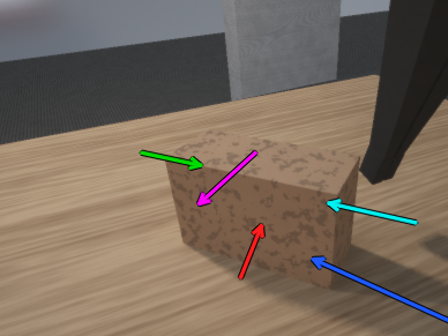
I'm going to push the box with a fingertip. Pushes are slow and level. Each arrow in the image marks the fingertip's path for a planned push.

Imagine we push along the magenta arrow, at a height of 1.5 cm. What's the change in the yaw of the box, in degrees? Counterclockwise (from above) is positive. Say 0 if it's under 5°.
38
